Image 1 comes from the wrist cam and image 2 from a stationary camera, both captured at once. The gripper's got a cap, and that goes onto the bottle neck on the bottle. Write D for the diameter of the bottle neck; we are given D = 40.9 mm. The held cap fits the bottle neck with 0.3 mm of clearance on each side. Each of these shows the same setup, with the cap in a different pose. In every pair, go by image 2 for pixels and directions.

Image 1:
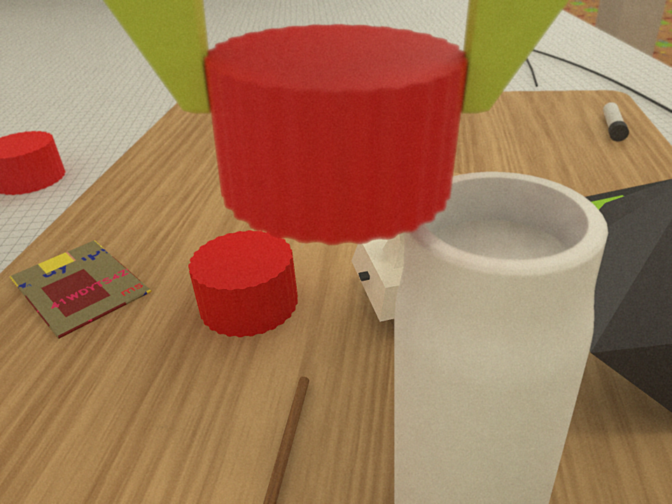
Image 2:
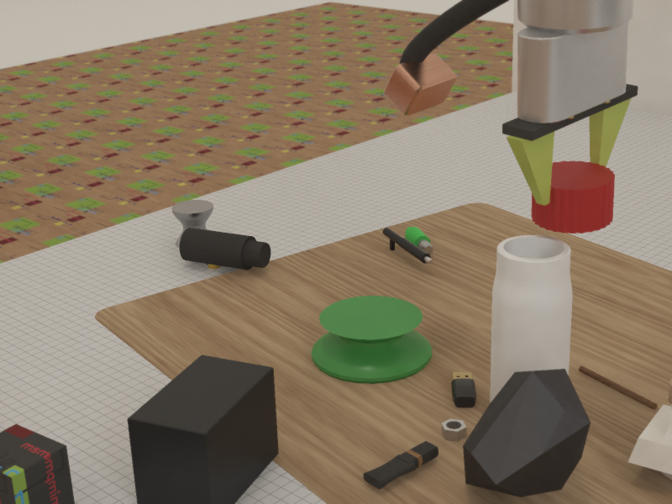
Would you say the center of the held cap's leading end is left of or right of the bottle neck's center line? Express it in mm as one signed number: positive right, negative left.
20.6
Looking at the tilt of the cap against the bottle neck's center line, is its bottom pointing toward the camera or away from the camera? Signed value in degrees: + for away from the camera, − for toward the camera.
3
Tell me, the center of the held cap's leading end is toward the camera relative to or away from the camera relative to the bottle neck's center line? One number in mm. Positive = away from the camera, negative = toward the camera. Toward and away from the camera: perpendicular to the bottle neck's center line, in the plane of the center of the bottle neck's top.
27.6

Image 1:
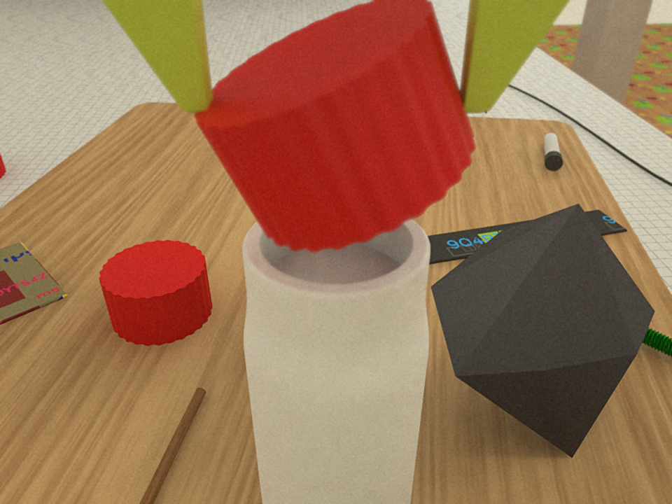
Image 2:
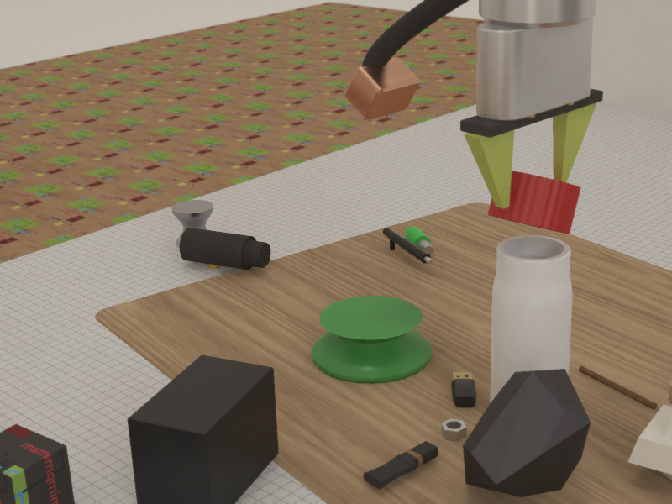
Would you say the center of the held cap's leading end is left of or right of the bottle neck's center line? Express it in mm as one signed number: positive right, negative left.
-3.4
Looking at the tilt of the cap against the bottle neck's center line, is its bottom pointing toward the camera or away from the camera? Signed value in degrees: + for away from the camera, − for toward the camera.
-21
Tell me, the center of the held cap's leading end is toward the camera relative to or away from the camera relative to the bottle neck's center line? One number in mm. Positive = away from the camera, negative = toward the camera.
-4.2
